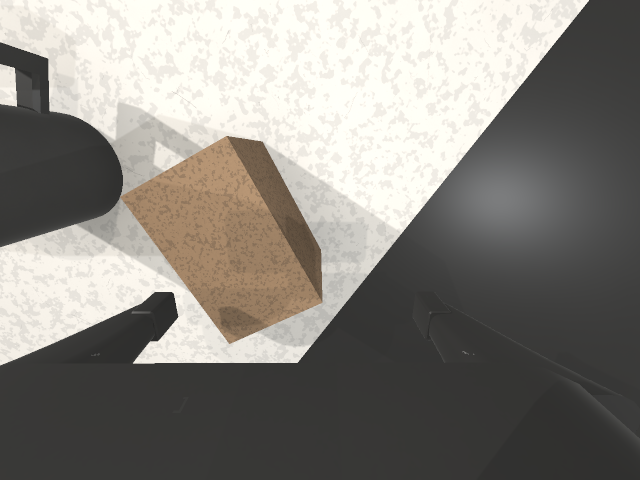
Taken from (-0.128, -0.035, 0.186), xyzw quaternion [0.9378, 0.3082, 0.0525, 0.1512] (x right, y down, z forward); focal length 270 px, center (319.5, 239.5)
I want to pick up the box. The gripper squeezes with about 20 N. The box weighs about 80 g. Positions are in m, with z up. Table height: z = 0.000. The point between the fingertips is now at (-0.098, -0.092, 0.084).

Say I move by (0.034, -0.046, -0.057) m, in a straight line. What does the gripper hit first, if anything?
Nothing

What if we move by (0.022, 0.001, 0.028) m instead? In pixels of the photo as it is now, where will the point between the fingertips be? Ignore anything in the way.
(341, 377)

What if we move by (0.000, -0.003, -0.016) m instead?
(293, 292)

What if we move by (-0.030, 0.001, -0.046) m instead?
(259, 231)

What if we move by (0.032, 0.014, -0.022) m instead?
(364, 294)
